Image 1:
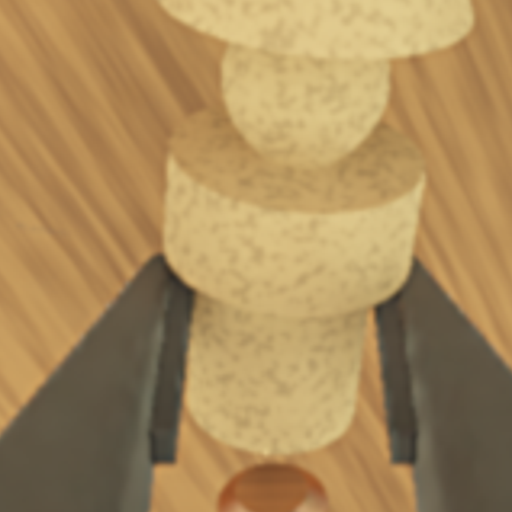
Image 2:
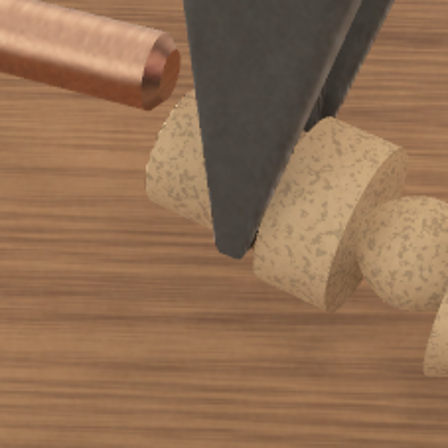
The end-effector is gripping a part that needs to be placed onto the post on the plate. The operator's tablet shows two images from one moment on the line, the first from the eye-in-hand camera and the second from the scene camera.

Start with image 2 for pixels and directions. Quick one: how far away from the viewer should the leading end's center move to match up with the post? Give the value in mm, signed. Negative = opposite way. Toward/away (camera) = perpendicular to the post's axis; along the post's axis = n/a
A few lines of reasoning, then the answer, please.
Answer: Image 2: leading end at (177, 144), post at (170, 75)
Image 1: leading end at (270, 401), post at (271, 489)
Let g be the gap along the axis, d the offset away from image 2's camera, and s the offset downward in image 2
s ≈ 9.2 mm
In image 2 it looks 3.4 mm out along the axis: 0.95 g + 0.32 d - 0.01 s = 3.4
In image 1 it looks 0.4 mm across the axis (right is positive): -0.79 d + 0.61 s = 0.4
Solving: g = 1.5 mm, d = 6.6 mm
So: -6.6
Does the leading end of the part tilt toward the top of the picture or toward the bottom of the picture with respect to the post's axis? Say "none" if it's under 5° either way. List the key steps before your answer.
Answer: Leading end at (177, 144)
30 mm back along its center line: (364, 229)
If it were straight, that would be at (378, 198)
The difference has a component of 33.5 px toward the bottom of the picture
At about 7.29 px/mm, that's 33.5 / 7.29 = 4.6 mm
Its rear end leans asin(4.6 / 30) = 9° that way, so its leading end points toward the top of the picture
So: Up
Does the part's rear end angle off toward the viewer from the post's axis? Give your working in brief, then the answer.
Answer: If it were straight, the part would be seen about 72° from end-on
It's seen about 70° from end-on
Its rear end leans 72 - 70 = 2° toward the viewer, so its leading end points away from the viewer
So: Yes
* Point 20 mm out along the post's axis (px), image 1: (263, 339)
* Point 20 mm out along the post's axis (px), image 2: (305, 109)
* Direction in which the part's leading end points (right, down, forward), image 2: [-0.85, -0.39, 0.36]
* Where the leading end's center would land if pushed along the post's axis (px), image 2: (167, 141)
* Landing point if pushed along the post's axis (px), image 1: (271, 411)
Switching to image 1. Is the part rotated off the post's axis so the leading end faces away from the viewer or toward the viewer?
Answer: Toward
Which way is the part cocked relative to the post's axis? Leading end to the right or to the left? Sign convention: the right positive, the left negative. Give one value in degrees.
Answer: -7
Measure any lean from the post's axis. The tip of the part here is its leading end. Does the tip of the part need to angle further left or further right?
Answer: Further right
